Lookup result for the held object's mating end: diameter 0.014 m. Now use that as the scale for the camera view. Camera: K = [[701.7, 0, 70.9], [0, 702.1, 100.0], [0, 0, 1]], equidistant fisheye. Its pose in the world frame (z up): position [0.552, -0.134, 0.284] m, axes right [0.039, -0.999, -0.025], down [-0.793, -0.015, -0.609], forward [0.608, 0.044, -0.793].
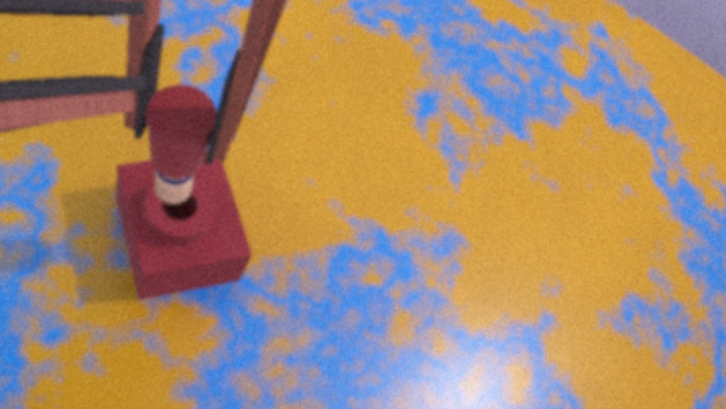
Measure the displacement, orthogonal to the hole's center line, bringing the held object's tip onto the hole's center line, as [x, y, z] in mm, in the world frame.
[4.4, -4.9, 0.0]

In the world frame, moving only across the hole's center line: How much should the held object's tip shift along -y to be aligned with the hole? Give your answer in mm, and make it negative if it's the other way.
5

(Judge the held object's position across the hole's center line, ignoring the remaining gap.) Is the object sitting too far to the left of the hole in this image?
Yes

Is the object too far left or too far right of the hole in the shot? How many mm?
Left, 4 mm

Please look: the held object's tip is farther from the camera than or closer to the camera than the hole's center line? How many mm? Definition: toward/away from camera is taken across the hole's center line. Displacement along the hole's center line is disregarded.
5 mm closer

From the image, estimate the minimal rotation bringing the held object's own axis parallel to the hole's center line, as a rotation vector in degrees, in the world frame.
[2, 1, 0]

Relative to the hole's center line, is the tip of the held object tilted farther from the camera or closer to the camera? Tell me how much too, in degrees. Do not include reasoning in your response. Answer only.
1.5° farther

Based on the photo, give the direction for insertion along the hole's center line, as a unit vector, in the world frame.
[0.00, 0.00, -1.00]

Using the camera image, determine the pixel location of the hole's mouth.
[179, 204]

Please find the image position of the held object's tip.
[173, 187]

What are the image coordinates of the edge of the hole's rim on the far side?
[182, 188]

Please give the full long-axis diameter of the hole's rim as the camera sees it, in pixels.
37

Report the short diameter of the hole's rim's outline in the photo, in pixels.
32

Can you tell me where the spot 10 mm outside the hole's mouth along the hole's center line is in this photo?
[182, 191]

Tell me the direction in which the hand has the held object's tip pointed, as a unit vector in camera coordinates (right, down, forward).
[0.06, 0.59, 0.80]

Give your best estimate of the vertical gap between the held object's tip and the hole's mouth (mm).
21

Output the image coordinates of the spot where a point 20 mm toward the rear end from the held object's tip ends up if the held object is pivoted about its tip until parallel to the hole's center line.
[178, 158]

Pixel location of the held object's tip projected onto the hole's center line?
[185, 177]

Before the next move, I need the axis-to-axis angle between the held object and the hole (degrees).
2.4

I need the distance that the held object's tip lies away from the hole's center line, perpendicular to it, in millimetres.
7
